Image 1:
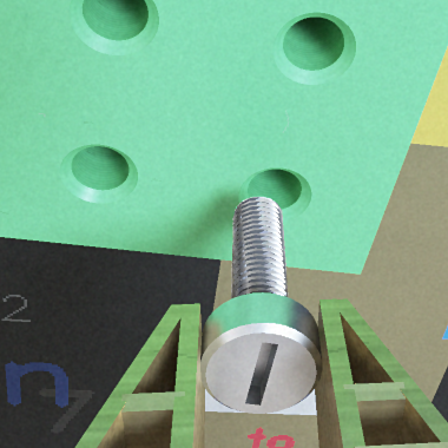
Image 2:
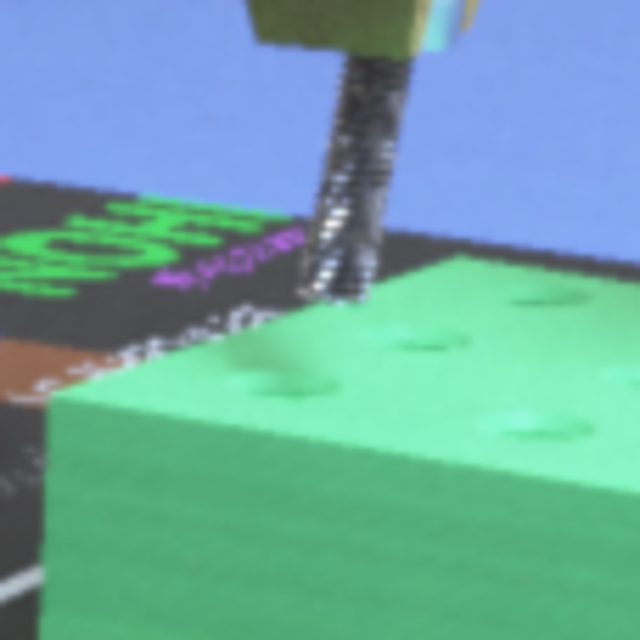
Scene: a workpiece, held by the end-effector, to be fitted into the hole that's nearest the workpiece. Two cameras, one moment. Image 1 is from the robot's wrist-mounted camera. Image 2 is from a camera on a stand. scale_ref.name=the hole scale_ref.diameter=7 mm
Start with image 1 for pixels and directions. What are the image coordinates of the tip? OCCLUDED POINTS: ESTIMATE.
x=257, y=215

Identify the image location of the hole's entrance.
x=275, y=196

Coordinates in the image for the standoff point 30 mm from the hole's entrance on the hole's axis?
x=289, y=392

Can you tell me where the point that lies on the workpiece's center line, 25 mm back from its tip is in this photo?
x=261, y=364

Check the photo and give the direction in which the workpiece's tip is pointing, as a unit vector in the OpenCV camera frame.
[-0.07, -0.51, 0.86]

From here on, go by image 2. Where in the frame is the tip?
x=332, y=297

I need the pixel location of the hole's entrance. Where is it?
x=283, y=384

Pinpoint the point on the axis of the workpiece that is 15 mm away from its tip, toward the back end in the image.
x=368, y=110

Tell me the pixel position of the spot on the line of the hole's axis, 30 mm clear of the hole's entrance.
x=300, y=2

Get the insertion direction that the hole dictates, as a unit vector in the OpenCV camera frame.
[-0.04, 0.99, 0.16]

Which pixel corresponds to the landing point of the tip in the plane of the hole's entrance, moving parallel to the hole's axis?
x=328, y=382

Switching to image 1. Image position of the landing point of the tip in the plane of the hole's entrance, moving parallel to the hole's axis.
x=256, y=179

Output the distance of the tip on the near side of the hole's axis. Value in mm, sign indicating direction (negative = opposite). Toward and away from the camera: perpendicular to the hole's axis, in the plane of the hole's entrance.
3.0

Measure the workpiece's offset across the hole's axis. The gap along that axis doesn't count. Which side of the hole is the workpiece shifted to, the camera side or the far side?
The camera side, 3.0 mm.

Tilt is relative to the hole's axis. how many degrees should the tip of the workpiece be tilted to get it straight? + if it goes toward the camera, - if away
+9°

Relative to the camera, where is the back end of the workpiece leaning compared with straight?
Toward the camera

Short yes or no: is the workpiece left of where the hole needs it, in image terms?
Yes

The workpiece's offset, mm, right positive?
-2.3 mm
